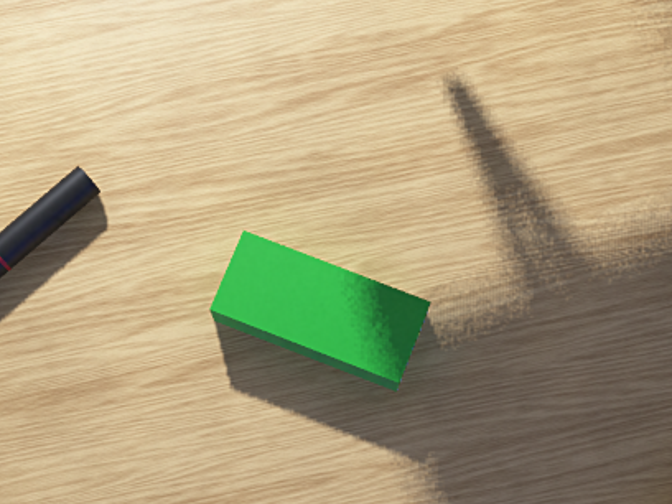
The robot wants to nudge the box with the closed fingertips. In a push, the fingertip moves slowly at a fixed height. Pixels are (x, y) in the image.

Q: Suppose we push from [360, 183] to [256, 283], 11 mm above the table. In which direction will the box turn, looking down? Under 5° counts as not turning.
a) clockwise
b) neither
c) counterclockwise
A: c
